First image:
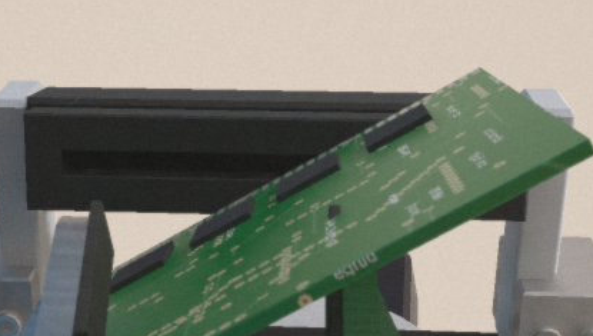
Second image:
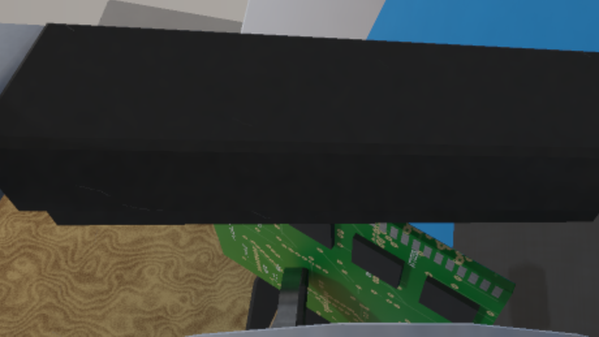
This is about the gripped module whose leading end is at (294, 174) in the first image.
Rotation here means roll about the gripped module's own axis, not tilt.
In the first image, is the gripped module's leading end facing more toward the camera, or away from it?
away
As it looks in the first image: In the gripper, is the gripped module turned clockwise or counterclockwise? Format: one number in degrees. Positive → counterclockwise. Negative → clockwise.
30.4
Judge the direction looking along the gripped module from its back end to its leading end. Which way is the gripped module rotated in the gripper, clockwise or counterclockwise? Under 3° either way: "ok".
counterclockwise
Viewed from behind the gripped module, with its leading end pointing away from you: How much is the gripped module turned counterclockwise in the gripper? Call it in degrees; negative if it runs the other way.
30.4
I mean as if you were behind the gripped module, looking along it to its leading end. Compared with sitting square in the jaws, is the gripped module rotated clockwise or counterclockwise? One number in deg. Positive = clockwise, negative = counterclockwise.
-30.4
